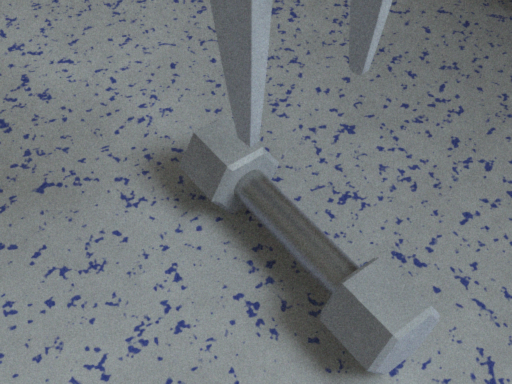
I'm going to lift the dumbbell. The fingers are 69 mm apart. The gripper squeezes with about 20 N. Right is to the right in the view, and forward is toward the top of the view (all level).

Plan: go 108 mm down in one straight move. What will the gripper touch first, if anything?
Nothing
